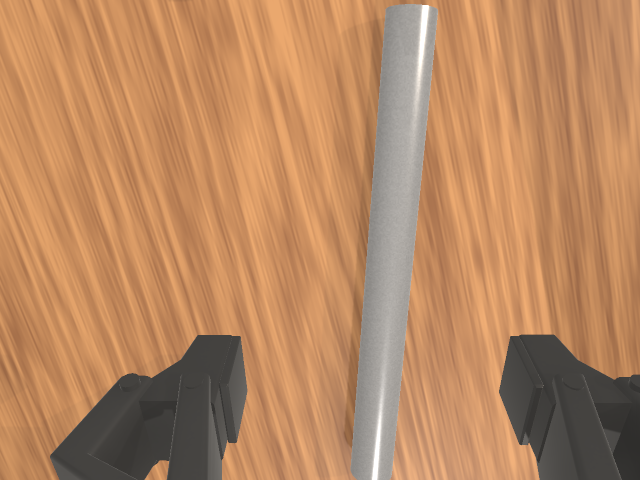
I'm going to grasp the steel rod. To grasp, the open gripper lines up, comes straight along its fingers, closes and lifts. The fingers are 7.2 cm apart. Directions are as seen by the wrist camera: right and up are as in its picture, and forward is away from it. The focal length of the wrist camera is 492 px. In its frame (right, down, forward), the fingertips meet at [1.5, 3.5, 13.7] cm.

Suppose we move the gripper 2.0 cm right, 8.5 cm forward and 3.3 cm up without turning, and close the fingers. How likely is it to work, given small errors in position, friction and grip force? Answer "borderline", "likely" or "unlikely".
likely

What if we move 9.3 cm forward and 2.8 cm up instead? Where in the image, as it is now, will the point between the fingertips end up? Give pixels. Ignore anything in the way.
[351, 253]

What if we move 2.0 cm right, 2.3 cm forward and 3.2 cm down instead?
[427, 443]
